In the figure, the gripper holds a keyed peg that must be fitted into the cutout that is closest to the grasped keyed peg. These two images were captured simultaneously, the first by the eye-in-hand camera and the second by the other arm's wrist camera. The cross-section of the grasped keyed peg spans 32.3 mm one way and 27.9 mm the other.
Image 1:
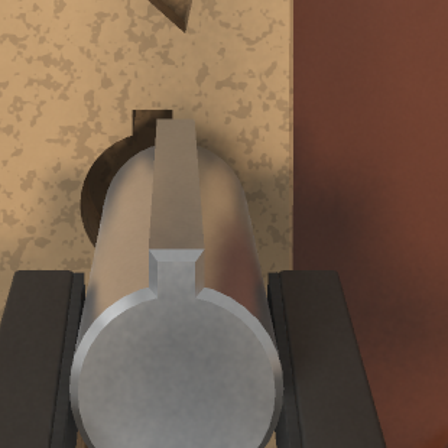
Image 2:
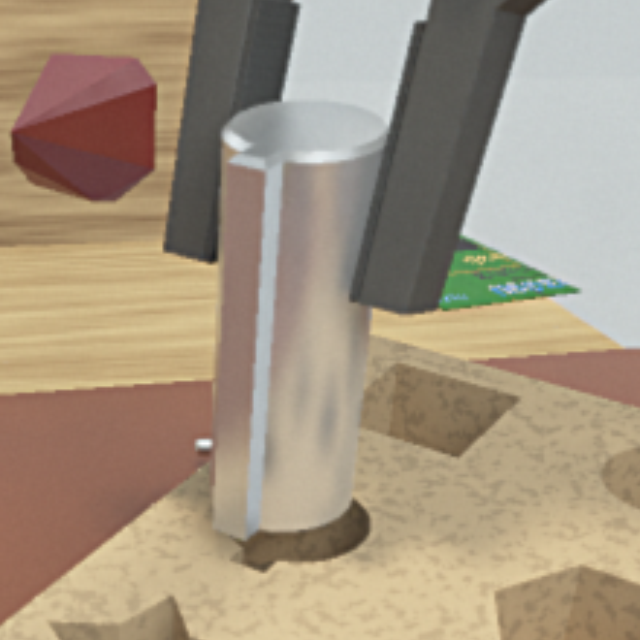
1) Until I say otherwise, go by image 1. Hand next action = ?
Shift the keyed peg 4.6 mm left. Then slide it straight in.
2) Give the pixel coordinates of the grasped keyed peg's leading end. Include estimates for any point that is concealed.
[175, 211]
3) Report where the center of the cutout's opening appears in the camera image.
[152, 204]
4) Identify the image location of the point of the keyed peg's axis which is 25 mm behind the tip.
[175, 260]
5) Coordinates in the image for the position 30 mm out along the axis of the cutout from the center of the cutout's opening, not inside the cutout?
[148, 258]
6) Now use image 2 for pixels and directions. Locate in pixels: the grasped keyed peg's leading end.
[279, 498]
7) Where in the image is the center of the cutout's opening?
[297, 521]
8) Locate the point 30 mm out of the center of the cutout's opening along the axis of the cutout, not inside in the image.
[308, 381]
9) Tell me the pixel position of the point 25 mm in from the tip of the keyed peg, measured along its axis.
[288, 380]
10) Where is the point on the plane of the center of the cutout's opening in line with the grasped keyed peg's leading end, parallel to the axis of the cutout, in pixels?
[278, 513]
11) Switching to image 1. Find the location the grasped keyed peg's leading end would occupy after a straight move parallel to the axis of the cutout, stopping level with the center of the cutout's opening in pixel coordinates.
[175, 206]
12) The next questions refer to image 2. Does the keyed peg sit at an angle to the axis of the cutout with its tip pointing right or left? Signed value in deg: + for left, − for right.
0.5
